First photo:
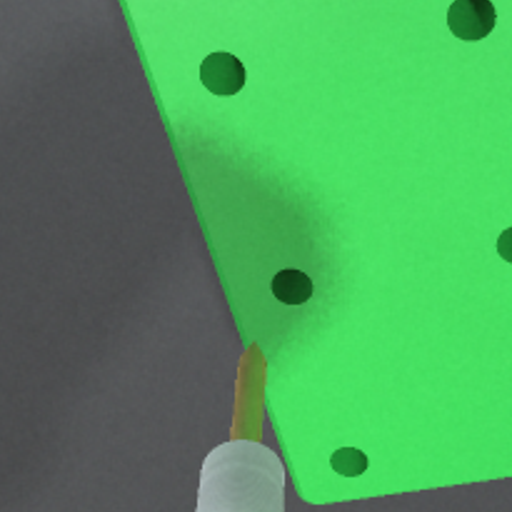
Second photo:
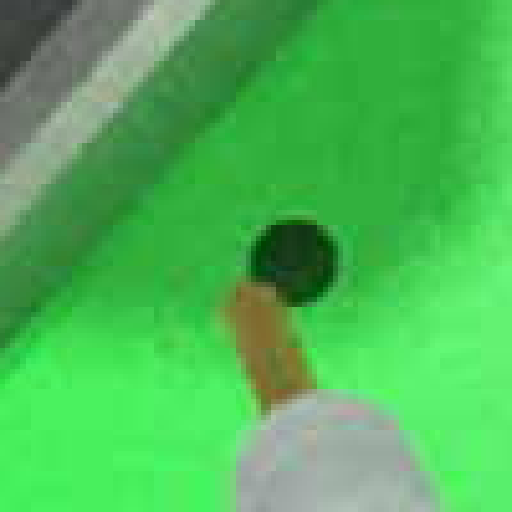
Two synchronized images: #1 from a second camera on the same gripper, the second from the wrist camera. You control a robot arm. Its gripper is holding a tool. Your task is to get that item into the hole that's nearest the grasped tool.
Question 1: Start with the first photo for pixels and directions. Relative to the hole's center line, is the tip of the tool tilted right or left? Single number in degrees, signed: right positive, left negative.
-4
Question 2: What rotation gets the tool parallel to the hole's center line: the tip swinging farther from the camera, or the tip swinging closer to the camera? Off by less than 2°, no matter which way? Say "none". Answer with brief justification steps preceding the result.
If it were straight, the tool would be seen about 35° from end-on
It's seen about 29° from end-on
Its rear end leans 35 - 29 = 6° closer to the camera, so its tip points farther from the camera
Answer: Closer
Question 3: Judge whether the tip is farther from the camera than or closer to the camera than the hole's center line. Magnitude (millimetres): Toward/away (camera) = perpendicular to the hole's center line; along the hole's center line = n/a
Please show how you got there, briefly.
The first photo: tip at (254, 342), hole at (292, 286)
The second photo: tip at (241, 283), hole at (293, 264)
Let g be the gap along the axis, d the offset away from the first photo's camera, and s the offset to the right in the first photo
s ≈ -3.3 mm
In the first photo it looks 8.0 mm out along the axis: 0.54 g + 0.84 d + 0.01 s = 8.0
In the second photo it looks -3.1 mm across the axis (right is positive): -0.96 d + 0.27 s = -3.1
Solving: g = 11.3 mm, d = 2.3 mm
Answer: Farther, 2.3 mm
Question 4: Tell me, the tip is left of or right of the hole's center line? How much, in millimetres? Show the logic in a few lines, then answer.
Tip at (254, 342), hole at (292, 286)
Gap along the axis ≈ 11.3 mm
Pushed straight in, it lands at (265, 295)
Its miss has a component of 24.4 px left
Scale that way ≈ 7.43 px/mm
Offset = 24.4 / 7.43 = 3.3 mm
Answer: Left, 3.3 mm
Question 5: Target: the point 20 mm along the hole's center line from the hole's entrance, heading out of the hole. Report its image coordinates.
(274, 373)
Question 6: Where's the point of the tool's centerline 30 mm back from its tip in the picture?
(243, 470)
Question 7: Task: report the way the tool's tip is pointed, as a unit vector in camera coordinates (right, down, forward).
[0.01, -0.60, 0.80]
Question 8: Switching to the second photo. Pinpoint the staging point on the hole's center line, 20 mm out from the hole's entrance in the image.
(298, 367)
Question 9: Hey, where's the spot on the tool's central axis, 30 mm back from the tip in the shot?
(320, 473)
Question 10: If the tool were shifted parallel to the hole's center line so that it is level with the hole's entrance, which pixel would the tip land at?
(241, 229)
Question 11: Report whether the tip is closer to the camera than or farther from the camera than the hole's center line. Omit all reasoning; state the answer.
Closer
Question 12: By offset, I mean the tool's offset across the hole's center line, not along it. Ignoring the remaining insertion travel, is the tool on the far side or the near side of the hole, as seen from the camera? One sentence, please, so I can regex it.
It is on the near side.
